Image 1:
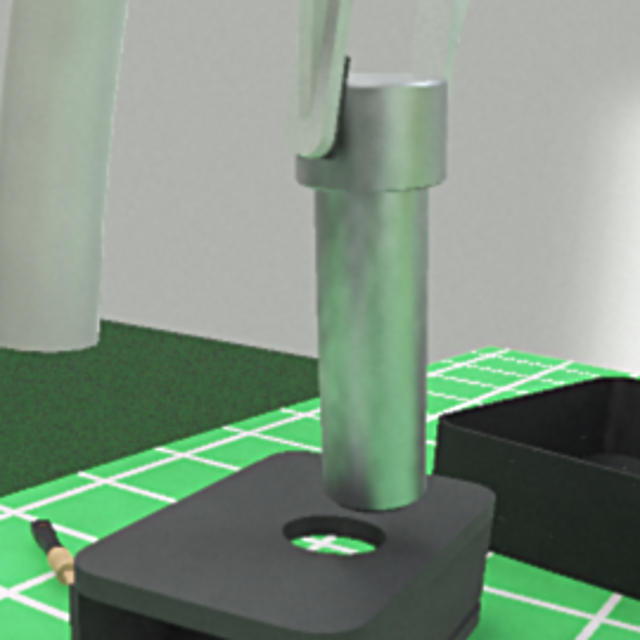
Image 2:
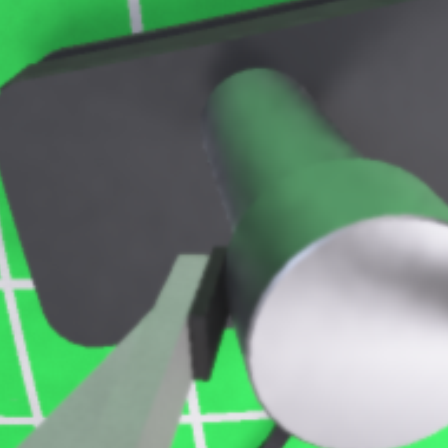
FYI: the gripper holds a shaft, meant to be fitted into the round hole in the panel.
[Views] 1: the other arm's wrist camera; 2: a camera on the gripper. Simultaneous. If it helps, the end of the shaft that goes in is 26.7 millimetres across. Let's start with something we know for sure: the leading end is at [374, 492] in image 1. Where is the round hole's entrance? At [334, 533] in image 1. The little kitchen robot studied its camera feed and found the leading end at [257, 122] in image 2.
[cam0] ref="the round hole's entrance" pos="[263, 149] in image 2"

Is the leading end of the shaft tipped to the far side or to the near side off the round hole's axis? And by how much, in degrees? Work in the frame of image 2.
Far side, 1°

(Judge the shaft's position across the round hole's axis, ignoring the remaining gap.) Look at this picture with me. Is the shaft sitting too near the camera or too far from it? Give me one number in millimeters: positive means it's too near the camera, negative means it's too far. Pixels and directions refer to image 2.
+10.7 mm

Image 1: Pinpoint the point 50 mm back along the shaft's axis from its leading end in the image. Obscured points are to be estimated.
[372, 306]

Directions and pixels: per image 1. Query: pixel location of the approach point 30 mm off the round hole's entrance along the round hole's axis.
[343, 424]

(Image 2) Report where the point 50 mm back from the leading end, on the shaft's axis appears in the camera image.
[300, 197]

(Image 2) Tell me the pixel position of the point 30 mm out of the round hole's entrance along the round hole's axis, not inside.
[260, 191]

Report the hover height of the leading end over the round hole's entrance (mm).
14.0 mm

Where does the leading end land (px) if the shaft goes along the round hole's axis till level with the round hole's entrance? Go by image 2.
[259, 107]

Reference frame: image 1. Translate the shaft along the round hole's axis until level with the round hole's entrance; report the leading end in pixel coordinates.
[370, 543]
